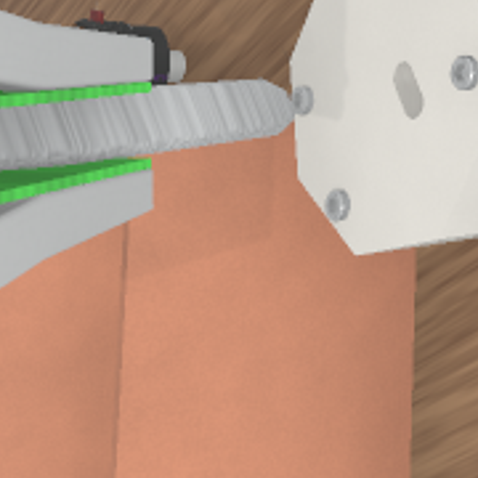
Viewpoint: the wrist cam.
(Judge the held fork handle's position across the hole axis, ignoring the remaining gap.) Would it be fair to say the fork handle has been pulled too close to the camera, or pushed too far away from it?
pushed

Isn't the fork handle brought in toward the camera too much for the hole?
No

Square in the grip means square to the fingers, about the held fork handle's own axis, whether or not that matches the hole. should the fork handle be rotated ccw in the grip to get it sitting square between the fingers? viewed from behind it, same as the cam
no

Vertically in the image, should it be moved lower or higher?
Higher

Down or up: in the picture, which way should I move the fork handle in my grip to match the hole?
up

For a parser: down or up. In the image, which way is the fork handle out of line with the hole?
down

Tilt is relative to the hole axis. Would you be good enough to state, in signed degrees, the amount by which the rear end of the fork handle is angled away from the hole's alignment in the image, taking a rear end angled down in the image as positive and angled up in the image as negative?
+5°

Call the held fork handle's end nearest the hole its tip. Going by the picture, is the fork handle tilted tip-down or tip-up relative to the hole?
tip-up

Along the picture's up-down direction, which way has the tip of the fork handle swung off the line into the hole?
Upward

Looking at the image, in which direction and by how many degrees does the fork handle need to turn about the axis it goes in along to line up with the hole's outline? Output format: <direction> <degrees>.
counterclockwise 11

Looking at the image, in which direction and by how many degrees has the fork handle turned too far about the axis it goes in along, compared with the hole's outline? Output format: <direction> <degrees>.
clockwise 11

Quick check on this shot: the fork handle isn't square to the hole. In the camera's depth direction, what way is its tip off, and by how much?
Away from the camera, 18°

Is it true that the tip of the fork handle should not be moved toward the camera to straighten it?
No

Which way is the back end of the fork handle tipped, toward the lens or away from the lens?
Toward the lens
